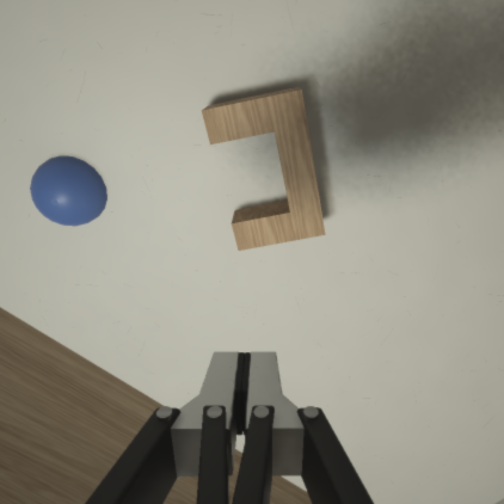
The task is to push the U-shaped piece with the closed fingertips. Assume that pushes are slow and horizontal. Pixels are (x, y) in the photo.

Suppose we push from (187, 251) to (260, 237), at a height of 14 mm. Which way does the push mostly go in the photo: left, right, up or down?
right

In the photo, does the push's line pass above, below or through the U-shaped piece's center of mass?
Below it

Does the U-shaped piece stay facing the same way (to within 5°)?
No.
